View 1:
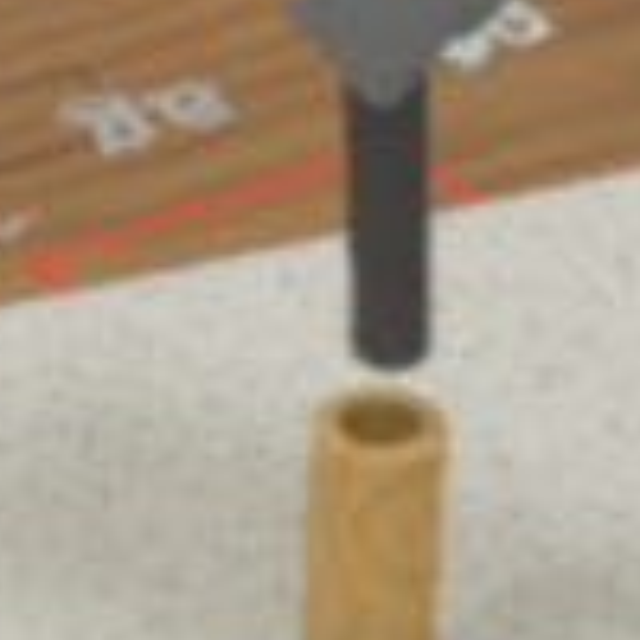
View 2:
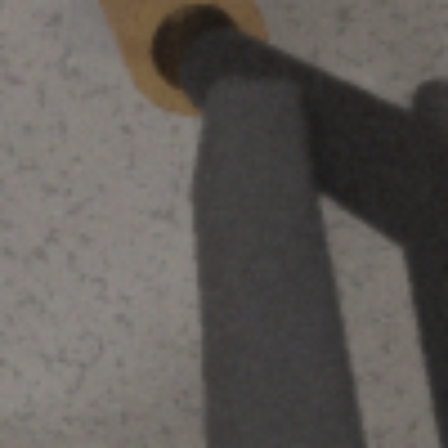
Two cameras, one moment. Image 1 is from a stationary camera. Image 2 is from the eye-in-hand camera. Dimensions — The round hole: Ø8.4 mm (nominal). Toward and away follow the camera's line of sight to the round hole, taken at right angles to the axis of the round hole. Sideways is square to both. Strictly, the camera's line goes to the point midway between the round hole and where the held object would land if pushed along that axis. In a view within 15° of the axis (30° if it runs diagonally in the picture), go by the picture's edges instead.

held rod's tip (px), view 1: (391, 360)
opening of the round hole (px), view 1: (379, 422)
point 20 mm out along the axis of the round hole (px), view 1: (389, 242)
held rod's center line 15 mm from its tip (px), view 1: (388, 214)
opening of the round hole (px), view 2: (197, 48)
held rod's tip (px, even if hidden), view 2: (220, 70)
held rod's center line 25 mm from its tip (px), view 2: (301, 117)
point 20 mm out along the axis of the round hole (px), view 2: (232, 111)
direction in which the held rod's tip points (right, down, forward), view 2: [-0.08, -0.18, 0.98]
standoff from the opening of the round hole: 6.5 mm
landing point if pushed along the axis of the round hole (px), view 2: (209, 51)
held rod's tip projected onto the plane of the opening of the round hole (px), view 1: (388, 418)

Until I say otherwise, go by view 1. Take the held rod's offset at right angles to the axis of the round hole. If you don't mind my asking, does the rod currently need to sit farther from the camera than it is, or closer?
closer

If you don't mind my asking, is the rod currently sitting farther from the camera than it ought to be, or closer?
farther

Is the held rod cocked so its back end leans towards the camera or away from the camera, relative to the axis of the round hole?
away

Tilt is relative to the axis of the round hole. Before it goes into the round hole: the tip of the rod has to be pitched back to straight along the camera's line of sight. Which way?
Away from the lens

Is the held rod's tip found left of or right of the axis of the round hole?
right

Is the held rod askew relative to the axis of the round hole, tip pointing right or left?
right

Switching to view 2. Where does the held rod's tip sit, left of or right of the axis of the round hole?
right

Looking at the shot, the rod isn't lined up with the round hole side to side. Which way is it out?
Right
